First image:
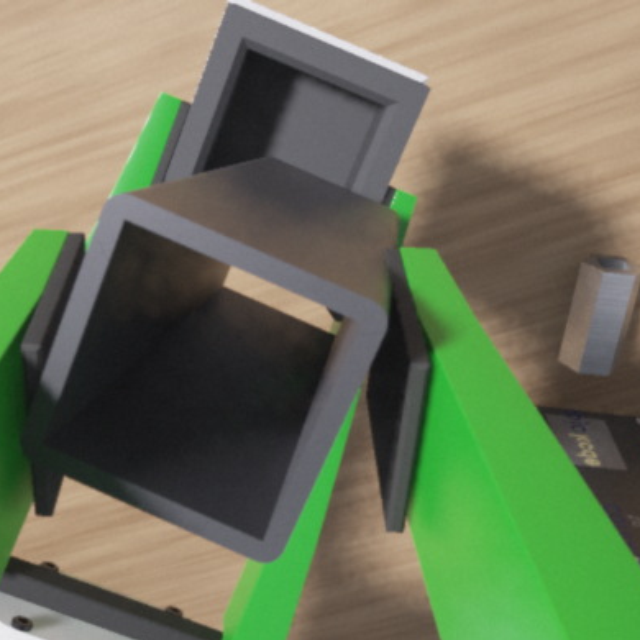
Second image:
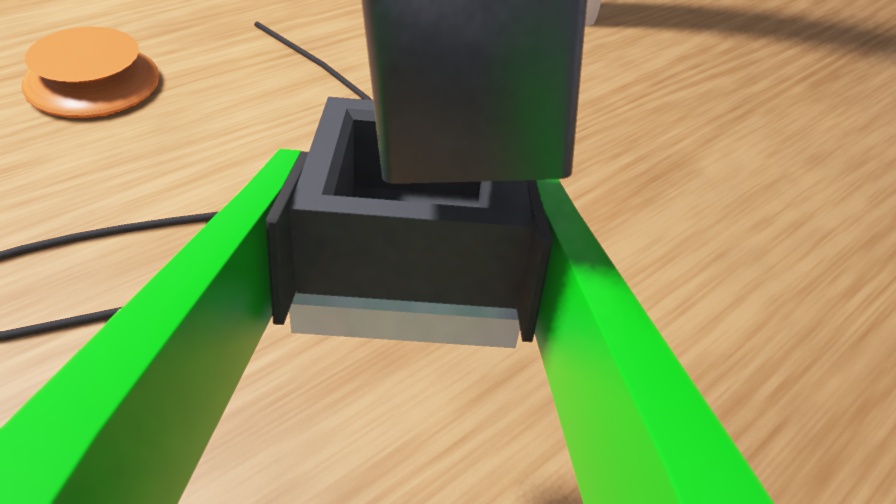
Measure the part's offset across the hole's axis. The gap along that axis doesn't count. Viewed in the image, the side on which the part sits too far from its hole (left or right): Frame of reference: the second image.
Right
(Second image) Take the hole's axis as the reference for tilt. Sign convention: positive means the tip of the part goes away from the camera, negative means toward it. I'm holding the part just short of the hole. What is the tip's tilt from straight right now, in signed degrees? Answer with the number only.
-3
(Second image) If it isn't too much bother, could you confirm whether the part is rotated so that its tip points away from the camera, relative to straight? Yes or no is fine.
No
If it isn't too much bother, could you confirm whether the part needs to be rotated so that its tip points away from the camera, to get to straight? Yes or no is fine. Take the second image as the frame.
Yes
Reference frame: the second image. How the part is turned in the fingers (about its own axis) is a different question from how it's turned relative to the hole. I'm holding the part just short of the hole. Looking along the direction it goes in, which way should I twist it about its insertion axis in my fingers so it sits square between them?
Counterclockwise
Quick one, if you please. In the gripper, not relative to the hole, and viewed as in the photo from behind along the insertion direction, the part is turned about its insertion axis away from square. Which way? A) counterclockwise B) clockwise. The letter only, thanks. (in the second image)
B
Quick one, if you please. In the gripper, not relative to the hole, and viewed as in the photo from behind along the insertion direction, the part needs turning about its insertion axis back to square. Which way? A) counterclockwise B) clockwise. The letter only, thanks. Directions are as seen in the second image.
A
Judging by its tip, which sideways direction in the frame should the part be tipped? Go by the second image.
Left
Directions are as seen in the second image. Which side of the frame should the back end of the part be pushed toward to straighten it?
Right
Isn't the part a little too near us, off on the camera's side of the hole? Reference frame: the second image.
Yes
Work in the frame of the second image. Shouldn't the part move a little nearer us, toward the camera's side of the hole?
No
